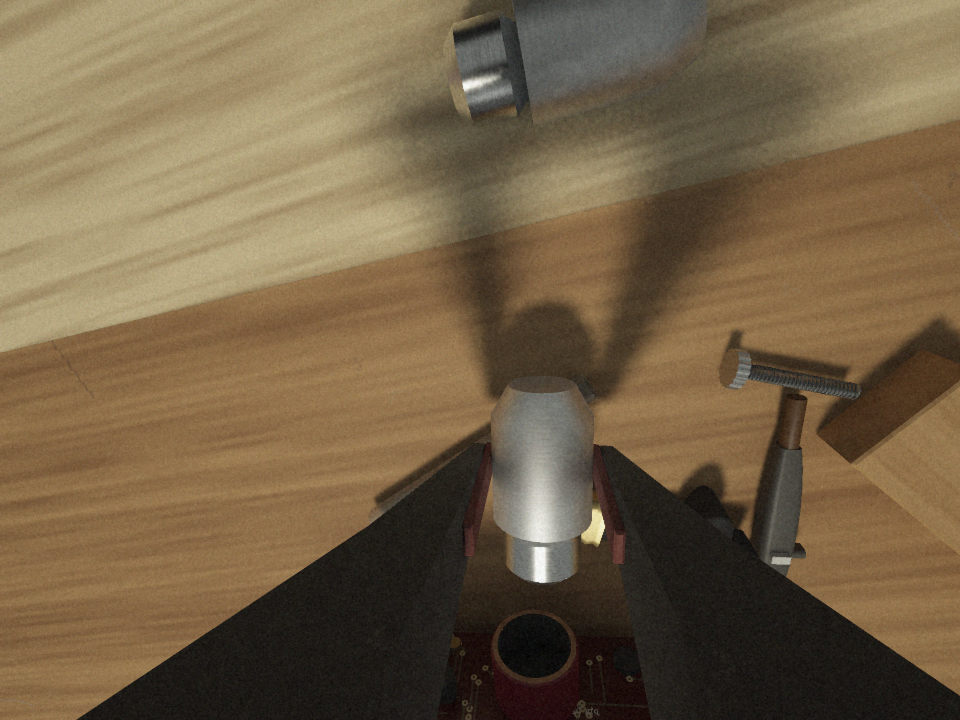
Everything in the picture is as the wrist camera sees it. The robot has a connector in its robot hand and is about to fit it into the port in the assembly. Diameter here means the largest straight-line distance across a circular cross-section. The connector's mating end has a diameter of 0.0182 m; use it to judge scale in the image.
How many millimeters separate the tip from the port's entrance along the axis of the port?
25.5 mm
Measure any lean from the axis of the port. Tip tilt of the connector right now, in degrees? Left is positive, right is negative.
+3°
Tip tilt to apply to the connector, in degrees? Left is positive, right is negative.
-3°
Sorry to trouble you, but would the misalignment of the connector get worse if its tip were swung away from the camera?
No
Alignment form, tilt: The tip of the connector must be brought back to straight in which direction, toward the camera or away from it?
The tip must be brought back 6° away from the camera.
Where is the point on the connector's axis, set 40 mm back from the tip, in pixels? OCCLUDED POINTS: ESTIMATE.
(541, 407)
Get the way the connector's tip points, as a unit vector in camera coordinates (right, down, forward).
[0.03, 0.98, 0.21]
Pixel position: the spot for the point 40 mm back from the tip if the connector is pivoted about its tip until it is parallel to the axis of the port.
(532, 415)
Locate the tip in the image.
(542, 567)
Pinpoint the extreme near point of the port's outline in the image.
(535, 678)
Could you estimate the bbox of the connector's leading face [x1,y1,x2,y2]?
[515, 551, 569, 585]
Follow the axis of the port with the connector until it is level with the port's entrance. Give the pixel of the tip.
(547, 648)
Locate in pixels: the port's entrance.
(533, 643)
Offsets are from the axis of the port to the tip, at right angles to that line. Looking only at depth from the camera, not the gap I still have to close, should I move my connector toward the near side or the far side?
Toward the far side.
